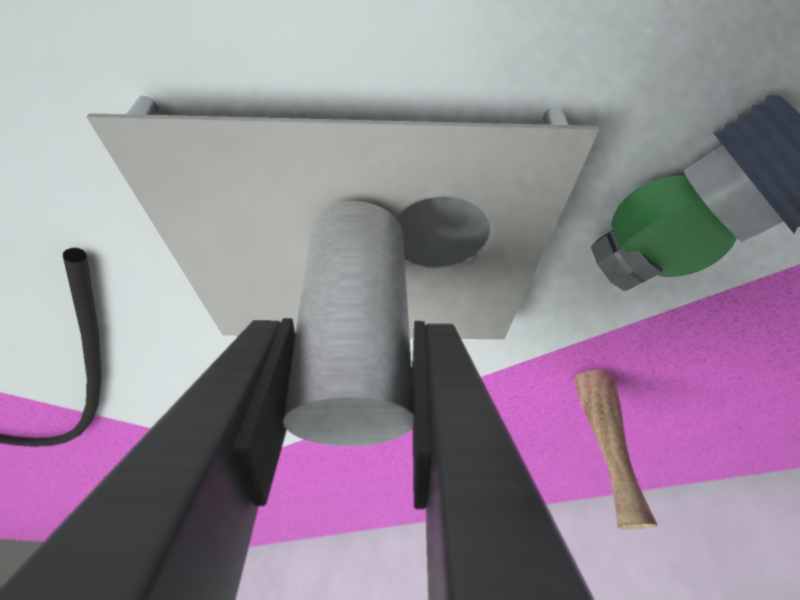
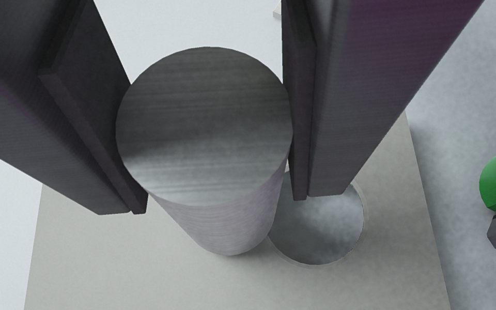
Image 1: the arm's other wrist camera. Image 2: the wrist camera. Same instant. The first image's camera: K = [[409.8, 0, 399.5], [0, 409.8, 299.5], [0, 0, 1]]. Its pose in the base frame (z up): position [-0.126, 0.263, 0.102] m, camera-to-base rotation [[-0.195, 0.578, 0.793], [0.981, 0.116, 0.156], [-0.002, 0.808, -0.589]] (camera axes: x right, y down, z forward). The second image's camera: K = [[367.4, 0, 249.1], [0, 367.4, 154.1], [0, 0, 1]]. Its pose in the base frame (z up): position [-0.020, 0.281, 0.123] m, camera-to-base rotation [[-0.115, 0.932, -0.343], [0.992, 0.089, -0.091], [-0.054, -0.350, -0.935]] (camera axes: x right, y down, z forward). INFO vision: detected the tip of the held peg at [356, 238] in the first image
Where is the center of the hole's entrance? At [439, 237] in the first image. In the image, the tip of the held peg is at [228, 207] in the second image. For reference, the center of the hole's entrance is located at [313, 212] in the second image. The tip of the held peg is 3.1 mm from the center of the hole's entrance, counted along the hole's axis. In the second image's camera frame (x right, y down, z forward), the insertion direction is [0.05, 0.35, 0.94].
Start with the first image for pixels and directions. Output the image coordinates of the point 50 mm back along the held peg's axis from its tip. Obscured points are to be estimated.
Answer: [351, 403]

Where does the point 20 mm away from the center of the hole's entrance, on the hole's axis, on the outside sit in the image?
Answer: [443, 291]

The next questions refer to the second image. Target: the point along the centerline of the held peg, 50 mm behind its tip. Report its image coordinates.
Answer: [208, 132]

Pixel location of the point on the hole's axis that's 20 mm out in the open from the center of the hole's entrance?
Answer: [322, 195]

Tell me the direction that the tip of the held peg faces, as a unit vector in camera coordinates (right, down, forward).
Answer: [0.01, 0.38, 0.93]

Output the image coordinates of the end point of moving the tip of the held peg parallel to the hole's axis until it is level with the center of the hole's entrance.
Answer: [229, 209]

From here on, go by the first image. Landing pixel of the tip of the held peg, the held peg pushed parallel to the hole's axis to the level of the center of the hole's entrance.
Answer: [357, 230]

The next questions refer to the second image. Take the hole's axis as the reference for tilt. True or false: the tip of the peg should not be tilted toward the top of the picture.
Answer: False

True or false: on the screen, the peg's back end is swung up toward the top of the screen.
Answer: True

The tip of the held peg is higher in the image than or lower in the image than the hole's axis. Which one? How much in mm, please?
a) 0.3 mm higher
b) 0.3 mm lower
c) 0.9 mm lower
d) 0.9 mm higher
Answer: d

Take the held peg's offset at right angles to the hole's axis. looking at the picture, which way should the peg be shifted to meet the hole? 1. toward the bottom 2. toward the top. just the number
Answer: 1

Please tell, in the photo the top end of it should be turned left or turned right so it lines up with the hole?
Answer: left

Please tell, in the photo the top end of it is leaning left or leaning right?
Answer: right

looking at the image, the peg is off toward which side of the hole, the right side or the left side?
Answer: the left side

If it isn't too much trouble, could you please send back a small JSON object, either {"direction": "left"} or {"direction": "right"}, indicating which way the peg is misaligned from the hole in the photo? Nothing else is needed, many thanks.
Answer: {"direction": "left"}

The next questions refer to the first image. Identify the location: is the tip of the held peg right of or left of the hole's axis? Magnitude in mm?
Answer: Left, 24.3 mm

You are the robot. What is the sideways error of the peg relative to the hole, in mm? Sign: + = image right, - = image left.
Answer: -24.3 mm

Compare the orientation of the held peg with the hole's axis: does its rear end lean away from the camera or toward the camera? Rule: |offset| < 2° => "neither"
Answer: neither

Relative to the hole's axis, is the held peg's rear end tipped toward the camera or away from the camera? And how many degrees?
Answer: Toward, 1°
